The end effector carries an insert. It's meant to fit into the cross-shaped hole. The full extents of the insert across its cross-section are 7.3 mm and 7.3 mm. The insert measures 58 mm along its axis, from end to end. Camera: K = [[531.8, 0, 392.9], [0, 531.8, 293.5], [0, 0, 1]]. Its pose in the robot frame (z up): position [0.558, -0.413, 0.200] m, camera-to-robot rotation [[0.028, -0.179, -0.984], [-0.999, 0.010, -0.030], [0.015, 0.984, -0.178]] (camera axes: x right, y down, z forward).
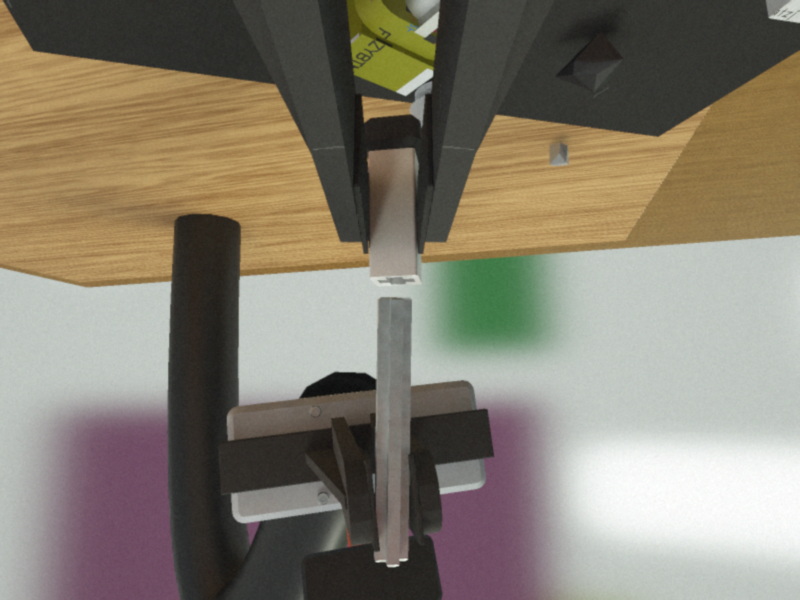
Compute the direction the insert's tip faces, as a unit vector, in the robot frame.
[0.18, -0.03, -0.98]
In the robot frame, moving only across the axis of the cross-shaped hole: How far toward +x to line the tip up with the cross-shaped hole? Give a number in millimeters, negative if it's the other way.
-3.3
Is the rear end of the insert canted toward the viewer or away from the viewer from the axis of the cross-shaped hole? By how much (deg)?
10° away
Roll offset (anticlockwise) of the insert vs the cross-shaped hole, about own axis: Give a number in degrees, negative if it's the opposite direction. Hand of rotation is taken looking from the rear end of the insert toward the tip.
-17
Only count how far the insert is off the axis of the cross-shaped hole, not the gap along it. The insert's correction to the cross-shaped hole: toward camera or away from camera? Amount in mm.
Away from camera, 3.3 mm.
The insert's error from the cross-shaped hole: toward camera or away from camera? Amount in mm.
Toward camera, 3.3 mm.
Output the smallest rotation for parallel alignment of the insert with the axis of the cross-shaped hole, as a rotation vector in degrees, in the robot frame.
[1, 10, 0]
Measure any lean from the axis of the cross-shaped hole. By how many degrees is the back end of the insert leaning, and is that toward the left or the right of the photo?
2°, toward the left.
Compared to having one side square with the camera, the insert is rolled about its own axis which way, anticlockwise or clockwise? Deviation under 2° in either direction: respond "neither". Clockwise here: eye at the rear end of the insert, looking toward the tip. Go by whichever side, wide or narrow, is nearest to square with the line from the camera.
Clockwise
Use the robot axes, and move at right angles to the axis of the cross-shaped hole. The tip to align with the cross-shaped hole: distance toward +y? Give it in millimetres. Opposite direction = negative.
-0.6
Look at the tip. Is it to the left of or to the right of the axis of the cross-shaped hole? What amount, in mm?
0.4 mm left
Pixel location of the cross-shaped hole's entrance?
(396, 280)
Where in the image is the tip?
(394, 297)
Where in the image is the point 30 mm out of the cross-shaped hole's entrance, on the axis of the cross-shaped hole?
(398, 414)
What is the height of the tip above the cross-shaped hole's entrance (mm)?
4.4
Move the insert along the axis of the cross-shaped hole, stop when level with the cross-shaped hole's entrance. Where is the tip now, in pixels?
(394, 278)
